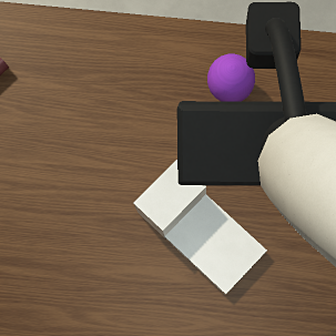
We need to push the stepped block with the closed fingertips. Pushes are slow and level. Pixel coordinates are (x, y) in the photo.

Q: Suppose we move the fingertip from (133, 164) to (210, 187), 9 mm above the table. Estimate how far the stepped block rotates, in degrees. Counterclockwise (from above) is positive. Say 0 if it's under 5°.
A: -38
